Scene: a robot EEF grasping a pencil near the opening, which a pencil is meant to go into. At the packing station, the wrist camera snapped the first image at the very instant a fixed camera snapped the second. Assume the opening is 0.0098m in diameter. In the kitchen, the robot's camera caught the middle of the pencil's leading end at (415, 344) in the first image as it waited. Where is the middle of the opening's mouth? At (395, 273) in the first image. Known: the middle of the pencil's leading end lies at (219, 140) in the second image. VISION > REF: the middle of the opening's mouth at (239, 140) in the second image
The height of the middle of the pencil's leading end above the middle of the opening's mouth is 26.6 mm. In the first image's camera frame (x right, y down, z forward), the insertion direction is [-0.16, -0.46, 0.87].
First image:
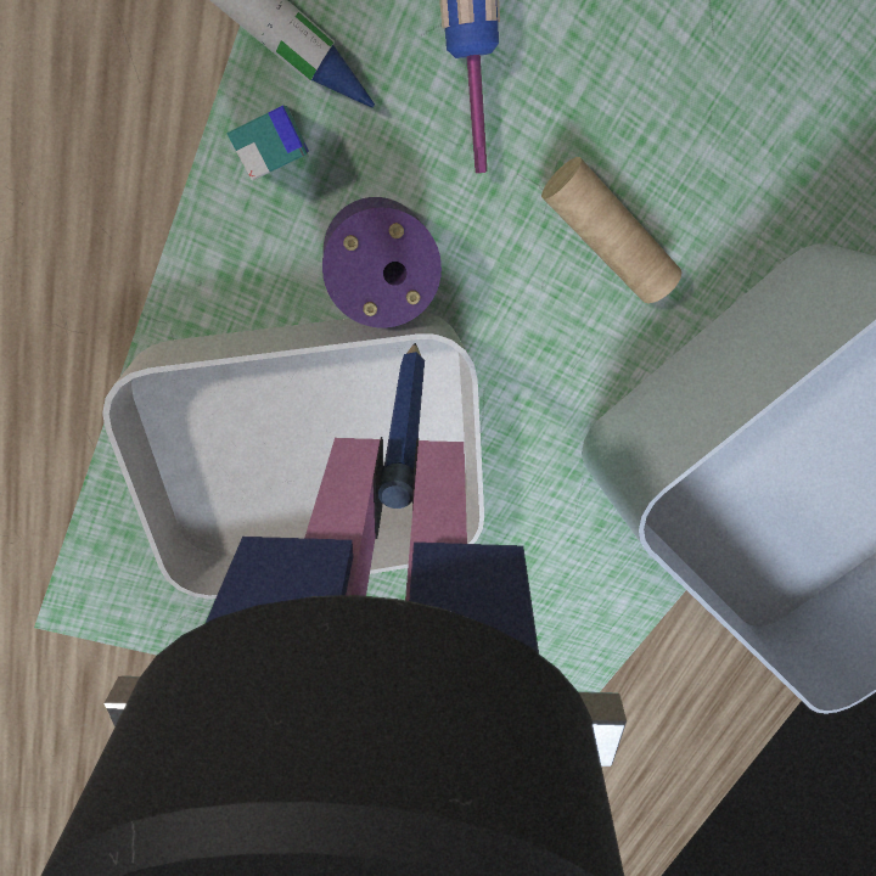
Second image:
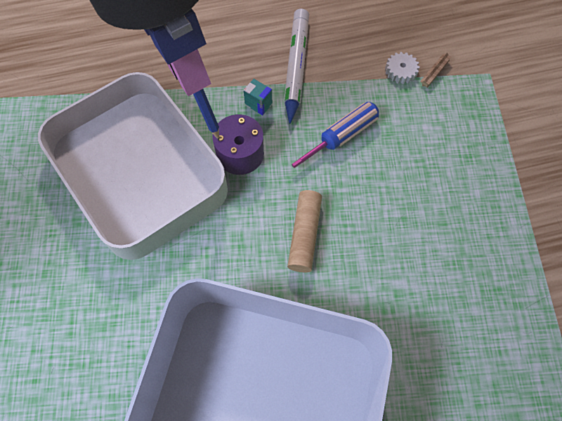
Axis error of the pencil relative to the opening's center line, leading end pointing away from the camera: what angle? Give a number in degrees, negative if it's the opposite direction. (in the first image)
-1.0
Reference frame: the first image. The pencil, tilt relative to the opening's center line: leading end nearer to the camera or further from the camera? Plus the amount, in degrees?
Nearer, 1.0°
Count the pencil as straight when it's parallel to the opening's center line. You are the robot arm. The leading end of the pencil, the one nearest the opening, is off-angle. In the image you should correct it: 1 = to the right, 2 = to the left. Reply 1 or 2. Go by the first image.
2
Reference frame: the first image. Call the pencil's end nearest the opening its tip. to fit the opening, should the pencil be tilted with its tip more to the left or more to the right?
left
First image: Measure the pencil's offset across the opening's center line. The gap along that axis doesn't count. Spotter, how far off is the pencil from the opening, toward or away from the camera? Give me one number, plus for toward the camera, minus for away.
-21.9 mm
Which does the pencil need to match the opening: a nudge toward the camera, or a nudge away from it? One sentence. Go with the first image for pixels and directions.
It needs a nudge toward the camera.
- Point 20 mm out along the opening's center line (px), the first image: (399, 285)
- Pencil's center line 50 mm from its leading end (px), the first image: (407, 408)
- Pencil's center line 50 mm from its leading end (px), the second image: (203, 103)
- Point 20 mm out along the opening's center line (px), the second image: (237, 129)
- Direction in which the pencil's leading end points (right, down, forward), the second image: [0.15, 0.48, 0.86]
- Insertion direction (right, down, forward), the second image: [-0.01, 0.39, 0.92]
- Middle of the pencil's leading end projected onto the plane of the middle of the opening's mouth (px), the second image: (222, 154)
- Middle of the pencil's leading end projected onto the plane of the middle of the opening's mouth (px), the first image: (407, 323)
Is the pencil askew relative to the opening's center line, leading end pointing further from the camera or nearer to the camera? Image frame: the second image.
Nearer
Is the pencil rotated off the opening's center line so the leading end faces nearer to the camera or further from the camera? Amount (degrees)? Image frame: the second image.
Nearer, 7.8°
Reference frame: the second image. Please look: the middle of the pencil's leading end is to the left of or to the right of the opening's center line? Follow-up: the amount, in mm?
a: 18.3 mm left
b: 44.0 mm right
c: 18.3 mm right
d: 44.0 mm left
a
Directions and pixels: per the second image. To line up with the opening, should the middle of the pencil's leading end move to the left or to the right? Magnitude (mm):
Right, 18.3 mm
